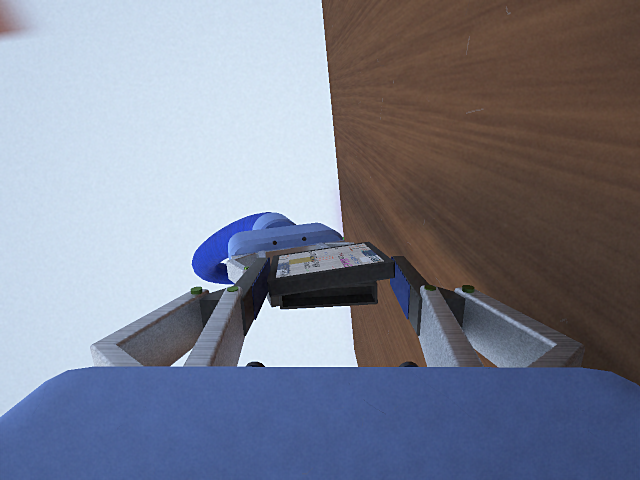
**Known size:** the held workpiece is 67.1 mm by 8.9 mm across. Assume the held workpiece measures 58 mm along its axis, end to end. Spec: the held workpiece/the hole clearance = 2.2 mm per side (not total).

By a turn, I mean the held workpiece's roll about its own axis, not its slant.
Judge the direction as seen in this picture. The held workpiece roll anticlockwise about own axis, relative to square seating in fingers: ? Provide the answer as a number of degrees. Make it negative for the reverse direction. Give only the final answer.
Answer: +7
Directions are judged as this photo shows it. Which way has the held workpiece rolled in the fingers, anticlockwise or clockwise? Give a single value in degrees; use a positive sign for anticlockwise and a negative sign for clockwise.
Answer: +7
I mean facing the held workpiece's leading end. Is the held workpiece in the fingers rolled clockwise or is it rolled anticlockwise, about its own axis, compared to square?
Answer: clockwise
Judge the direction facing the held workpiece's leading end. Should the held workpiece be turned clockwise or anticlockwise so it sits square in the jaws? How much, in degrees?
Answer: anticlockwise, 7°
